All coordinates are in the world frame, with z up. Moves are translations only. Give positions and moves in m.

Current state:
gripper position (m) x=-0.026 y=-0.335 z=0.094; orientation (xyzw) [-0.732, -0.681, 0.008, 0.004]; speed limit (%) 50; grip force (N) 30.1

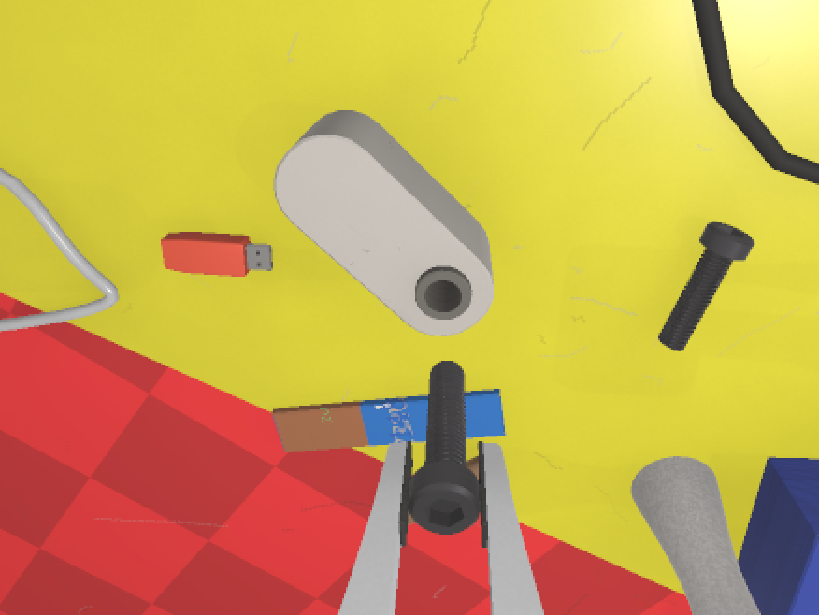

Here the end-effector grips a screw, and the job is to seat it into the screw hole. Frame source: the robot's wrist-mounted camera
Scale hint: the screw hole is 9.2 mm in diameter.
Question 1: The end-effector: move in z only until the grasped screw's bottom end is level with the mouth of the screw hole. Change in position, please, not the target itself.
x=0.000 y=0.000 z=-0.016

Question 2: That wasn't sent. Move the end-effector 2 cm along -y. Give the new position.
x=-0.026 y=-0.355 z=0.094
